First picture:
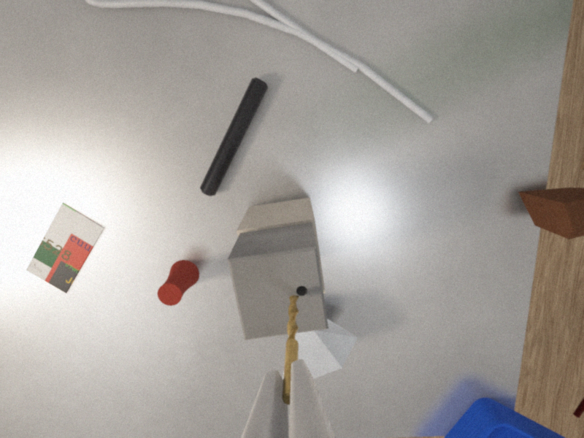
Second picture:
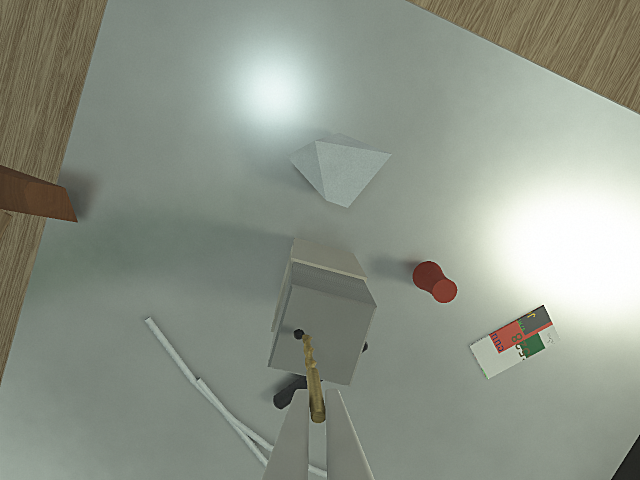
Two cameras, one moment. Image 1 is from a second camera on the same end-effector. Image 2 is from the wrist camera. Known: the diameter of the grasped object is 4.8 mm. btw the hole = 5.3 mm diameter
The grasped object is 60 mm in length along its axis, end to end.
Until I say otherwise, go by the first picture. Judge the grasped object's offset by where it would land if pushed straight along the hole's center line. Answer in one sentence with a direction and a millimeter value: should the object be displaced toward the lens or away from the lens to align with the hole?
It should be displaced 1.6 mm toward the lens.
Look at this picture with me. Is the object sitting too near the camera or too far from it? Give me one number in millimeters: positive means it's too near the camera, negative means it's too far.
-1.6 mm
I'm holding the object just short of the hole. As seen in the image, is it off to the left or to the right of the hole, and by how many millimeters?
To the left, 3.6 mm
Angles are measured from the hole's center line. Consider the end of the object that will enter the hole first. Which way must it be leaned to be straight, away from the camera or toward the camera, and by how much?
Away from the camera, 4°
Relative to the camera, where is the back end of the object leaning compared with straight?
Away from the camera
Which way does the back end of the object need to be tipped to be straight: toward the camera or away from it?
The back end needs to be tipped toward the camera.
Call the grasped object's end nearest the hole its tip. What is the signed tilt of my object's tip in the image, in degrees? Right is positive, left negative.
2°
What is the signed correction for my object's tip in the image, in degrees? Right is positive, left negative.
-2°
